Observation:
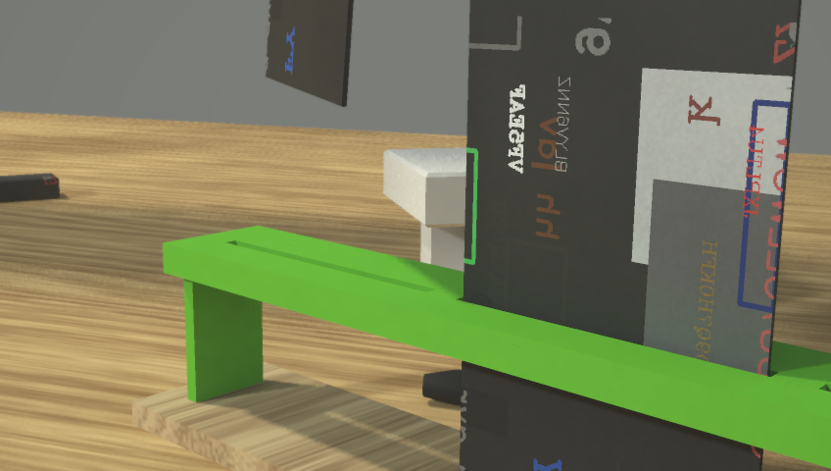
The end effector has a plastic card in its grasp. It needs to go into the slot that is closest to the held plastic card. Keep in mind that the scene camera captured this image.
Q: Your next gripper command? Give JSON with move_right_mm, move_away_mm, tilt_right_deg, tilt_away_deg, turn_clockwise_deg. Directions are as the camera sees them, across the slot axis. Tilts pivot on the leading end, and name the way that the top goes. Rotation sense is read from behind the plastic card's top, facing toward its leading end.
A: {"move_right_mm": 3.7, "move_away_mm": -7.2, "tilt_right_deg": -4, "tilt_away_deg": 0, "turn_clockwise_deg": -26}

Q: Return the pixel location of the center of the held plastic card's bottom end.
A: (301, 90)

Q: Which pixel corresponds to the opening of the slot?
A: (322, 263)

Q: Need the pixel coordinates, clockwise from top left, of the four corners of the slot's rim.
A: (225, 242), (235, 240), (436, 289), (426, 292)

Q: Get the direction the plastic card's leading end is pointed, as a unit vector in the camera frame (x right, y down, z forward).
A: [-0.08, 0.97, 0.21]

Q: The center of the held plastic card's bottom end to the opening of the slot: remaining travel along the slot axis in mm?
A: 32.3 mm

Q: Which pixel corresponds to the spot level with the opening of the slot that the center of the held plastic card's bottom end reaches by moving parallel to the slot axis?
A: (302, 255)
